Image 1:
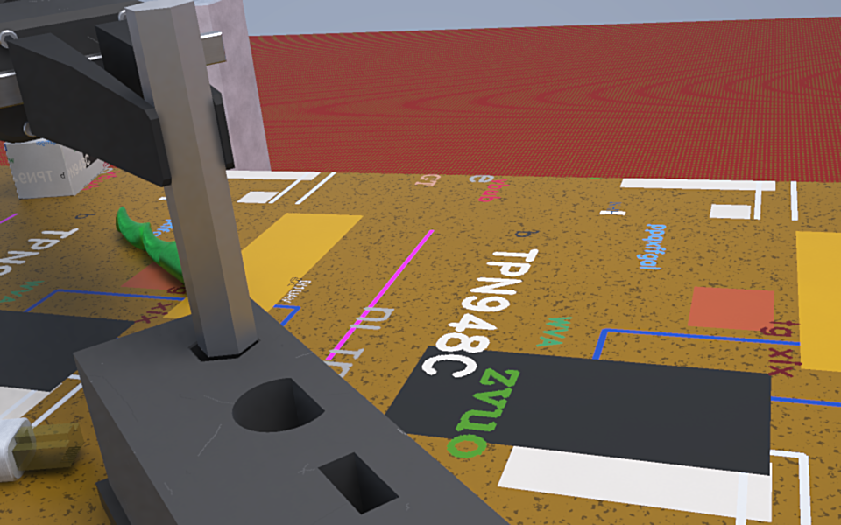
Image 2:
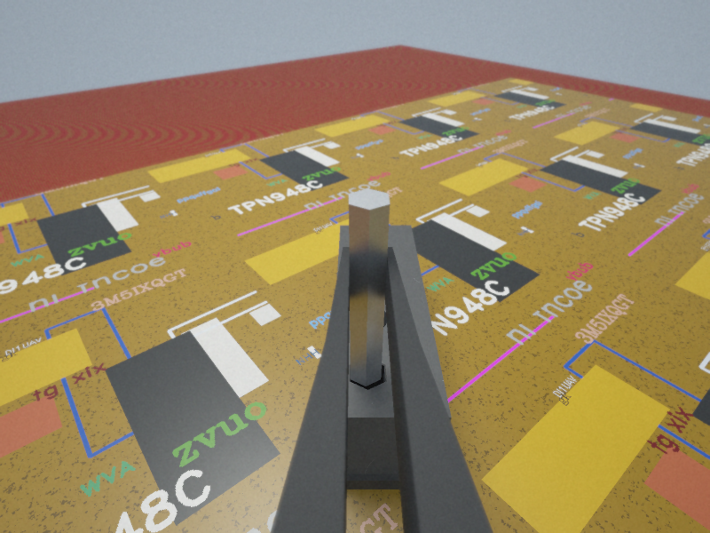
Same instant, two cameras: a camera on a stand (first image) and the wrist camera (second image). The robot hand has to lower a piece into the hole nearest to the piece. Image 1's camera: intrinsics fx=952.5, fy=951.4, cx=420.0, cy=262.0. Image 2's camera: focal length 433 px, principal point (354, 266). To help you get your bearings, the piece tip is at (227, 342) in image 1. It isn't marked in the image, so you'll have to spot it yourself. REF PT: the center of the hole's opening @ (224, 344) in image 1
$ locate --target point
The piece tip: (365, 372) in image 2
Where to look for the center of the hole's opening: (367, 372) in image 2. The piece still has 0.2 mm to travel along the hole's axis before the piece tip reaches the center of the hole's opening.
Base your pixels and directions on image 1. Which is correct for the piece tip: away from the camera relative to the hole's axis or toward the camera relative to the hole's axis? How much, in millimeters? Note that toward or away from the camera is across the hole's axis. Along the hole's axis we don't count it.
0 mm

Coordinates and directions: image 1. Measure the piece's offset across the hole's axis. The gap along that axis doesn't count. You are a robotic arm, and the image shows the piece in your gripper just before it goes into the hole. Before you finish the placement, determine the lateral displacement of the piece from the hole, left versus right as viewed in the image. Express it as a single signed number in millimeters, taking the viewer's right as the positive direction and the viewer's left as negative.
+1 mm
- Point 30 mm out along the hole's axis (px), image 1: (200, 227)
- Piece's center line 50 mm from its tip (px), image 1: (186, 140)
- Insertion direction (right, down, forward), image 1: [0.10, 0.91, 0.41]
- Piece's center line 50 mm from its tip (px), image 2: (367, 274)
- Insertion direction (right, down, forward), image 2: [0.00, 0.81, 0.58]
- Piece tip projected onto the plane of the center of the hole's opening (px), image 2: (365, 372)
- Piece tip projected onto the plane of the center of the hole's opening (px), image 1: (228, 343)
